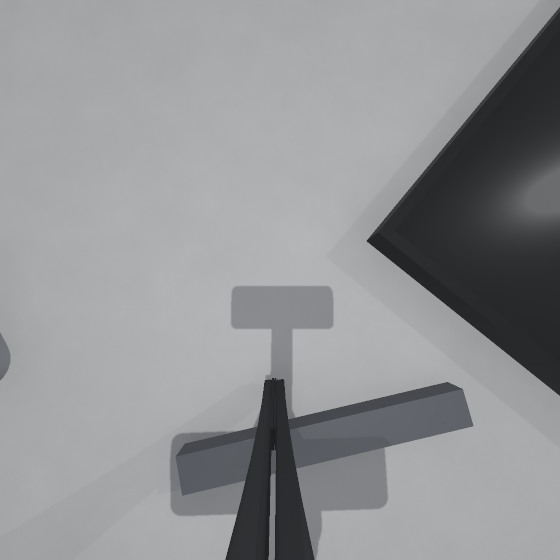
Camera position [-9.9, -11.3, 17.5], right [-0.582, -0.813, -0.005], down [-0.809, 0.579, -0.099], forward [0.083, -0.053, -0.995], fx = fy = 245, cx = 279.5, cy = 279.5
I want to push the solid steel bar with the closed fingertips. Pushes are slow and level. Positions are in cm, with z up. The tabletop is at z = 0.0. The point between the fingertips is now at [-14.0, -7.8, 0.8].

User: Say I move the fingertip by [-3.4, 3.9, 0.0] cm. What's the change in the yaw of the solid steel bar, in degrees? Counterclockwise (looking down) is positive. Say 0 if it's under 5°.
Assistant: 18
